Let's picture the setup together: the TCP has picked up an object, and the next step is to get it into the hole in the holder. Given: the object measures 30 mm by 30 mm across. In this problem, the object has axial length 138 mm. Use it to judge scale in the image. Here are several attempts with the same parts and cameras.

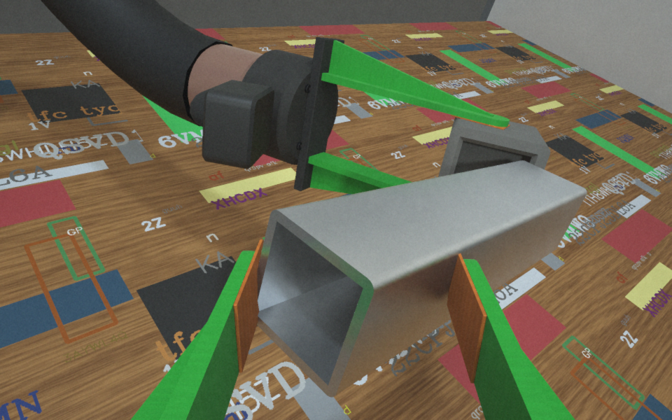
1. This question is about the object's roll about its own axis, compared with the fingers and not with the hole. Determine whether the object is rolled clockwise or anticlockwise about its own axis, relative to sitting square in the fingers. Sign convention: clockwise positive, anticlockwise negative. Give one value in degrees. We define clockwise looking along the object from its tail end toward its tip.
+18
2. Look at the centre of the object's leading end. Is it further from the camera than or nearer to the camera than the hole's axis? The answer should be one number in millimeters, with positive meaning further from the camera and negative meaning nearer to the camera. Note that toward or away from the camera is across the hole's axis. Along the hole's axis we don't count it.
+10
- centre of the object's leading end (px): (536,205)
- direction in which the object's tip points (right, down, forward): [0.67, -0.15, 0.73]

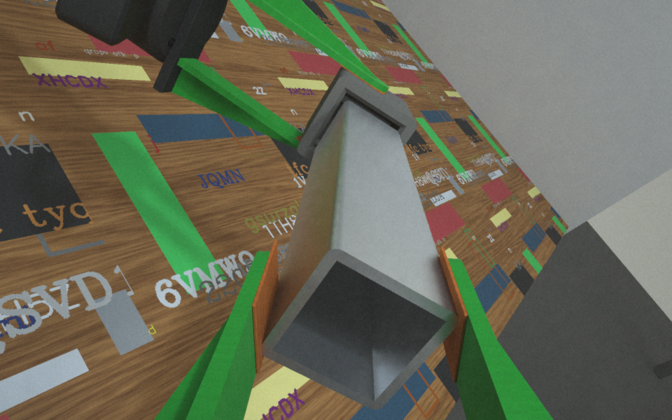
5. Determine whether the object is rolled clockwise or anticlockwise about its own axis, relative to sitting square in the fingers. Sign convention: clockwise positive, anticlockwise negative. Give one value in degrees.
+30
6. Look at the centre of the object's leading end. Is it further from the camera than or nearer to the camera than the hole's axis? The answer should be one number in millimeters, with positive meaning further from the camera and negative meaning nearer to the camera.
0
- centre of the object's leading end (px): (356,142)
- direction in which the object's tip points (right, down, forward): [0.04, -0.41, 0.91]

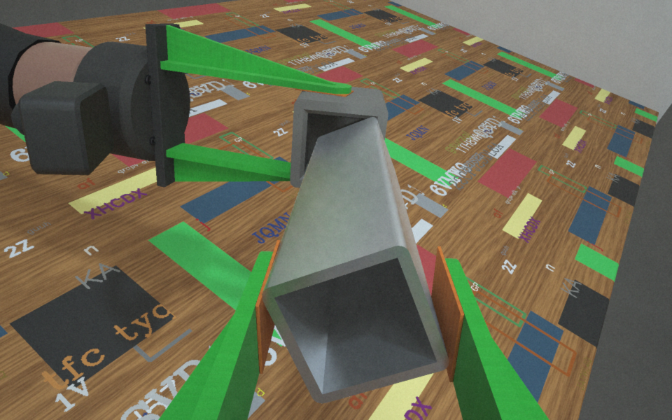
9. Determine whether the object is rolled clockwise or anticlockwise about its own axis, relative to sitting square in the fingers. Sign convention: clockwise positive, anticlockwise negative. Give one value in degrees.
-23
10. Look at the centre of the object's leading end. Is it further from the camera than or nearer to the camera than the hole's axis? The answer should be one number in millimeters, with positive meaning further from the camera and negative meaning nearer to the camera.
+2
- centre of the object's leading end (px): (356,156)
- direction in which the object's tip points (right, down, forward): [0.04, -0.36, 0.93]

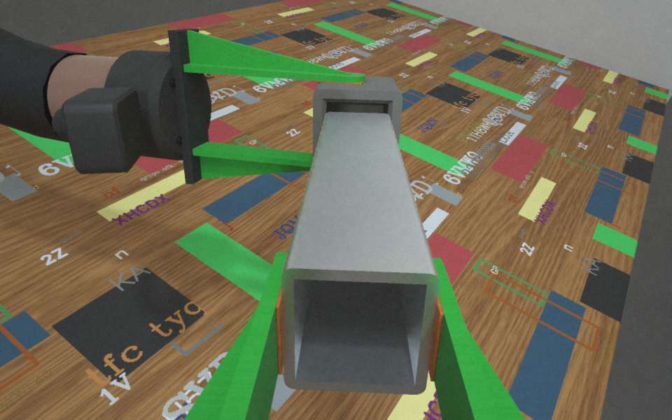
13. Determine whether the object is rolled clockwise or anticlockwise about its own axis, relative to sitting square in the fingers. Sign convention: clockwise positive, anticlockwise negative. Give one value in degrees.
0
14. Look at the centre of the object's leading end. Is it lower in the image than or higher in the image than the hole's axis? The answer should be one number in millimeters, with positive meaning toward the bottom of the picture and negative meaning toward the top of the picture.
0
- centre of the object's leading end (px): (356,144)
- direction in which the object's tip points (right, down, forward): [0.04, -0.41, 0.91]

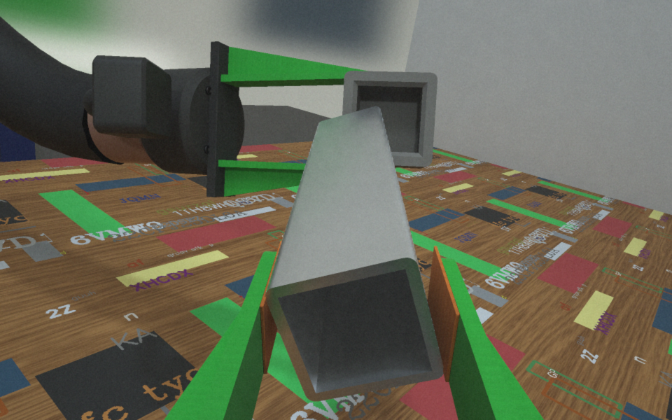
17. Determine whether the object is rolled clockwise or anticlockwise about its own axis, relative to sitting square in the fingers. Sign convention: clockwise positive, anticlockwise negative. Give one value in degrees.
-17
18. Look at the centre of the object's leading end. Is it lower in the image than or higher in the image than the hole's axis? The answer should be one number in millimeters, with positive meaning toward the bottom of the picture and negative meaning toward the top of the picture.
+12
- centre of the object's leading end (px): (356,144)
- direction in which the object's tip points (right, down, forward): [0.04, -0.41, 0.91]

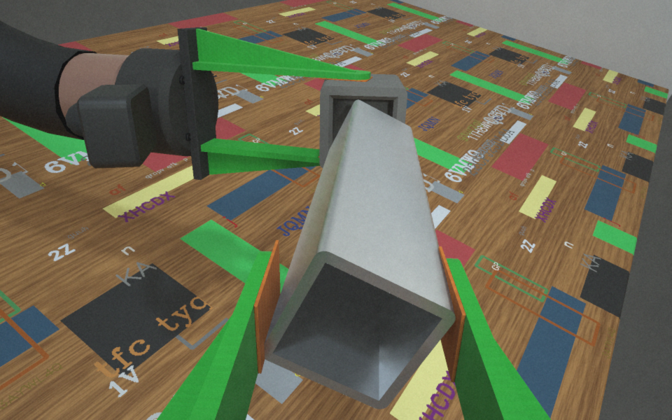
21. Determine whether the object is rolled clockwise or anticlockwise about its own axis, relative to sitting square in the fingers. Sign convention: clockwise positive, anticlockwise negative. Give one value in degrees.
+25
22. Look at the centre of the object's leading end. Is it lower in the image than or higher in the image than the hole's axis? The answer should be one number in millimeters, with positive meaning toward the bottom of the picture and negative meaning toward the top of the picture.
-1
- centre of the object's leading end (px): (369,141)
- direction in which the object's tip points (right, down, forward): [0.09, -0.42, 0.91]

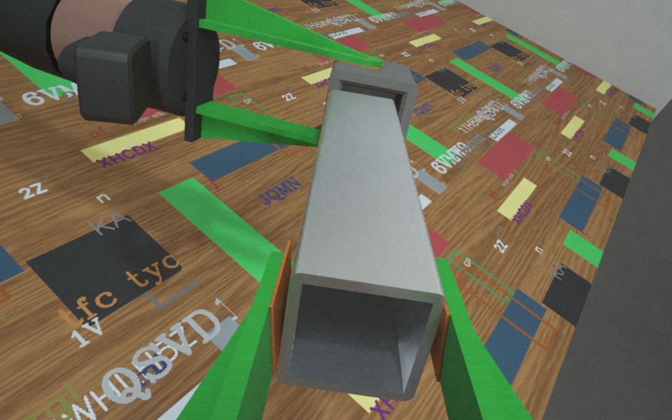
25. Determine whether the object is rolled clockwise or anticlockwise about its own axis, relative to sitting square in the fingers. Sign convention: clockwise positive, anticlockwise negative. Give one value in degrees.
+8
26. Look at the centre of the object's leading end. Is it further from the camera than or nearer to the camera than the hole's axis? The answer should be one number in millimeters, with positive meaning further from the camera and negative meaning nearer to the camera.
-4
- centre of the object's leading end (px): (356,126)
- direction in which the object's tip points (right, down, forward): [0.04, -0.47, 0.88]

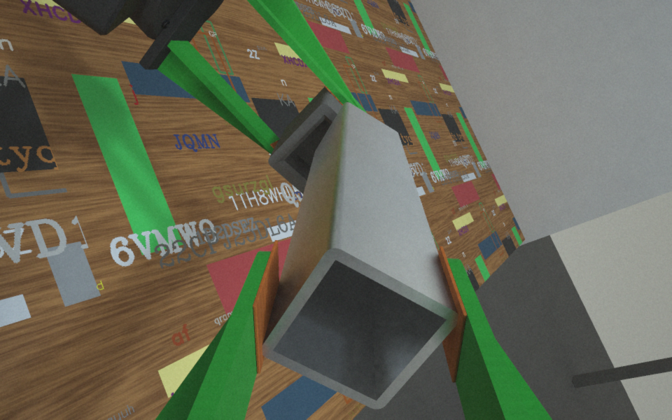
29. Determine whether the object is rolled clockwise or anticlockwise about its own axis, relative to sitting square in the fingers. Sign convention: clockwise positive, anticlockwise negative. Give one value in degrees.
+30
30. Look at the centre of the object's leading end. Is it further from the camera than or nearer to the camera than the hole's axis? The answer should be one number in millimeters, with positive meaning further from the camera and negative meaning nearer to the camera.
-16
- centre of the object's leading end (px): (356,144)
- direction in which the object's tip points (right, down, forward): [0.04, -0.41, 0.91]
